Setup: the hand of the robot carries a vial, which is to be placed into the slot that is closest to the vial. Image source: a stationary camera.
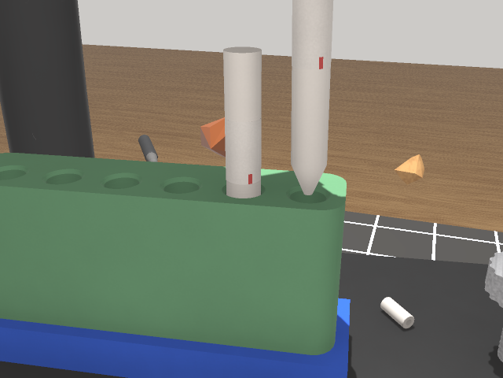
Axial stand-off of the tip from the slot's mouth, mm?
0.2 mm

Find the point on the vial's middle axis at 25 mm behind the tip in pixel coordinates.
(309,132)

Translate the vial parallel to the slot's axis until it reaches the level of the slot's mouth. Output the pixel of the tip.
(308,193)

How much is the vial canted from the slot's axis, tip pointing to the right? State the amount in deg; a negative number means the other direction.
1

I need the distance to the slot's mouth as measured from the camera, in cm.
21.5 cm

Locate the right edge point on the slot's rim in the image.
(326,194)

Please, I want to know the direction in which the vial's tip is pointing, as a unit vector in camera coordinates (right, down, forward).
[0.02, 0.91, 0.40]

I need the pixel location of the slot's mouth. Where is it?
(308,194)

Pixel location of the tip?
(308,193)

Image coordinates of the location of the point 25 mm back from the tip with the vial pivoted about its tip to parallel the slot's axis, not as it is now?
(310,132)
